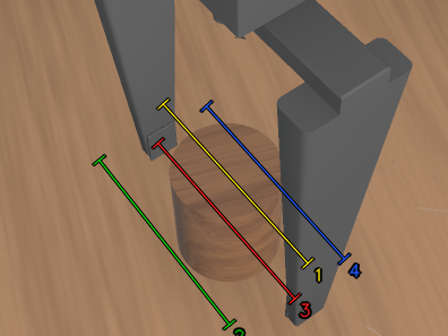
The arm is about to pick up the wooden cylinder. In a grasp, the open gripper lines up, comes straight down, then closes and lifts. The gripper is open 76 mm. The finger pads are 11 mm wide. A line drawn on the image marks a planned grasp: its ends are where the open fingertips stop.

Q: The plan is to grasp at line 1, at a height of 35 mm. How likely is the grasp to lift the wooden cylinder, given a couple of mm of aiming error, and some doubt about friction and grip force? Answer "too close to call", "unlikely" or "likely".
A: likely
